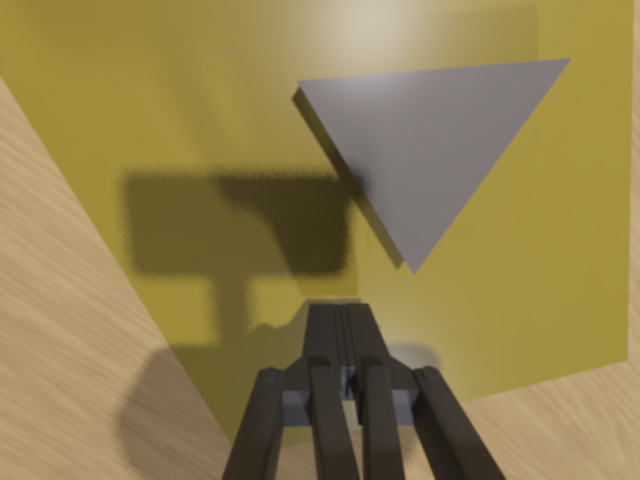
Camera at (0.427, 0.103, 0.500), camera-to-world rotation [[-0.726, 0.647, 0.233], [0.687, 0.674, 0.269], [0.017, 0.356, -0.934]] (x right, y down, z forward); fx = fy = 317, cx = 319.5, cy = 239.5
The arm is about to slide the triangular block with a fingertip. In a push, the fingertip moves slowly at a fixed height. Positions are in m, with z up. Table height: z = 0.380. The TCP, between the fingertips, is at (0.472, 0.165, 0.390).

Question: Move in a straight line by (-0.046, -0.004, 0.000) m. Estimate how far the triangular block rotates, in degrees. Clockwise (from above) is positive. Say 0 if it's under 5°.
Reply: -25

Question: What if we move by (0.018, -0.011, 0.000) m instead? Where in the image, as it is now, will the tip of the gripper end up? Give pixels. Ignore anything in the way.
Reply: (288, 326)

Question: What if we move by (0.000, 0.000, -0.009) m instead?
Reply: (337, 304)

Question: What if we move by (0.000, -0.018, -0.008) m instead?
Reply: (309, 281)

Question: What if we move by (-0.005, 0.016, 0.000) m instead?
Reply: (373, 333)

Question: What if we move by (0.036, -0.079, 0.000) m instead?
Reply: (124, 244)

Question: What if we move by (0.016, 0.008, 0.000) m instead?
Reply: (323, 350)
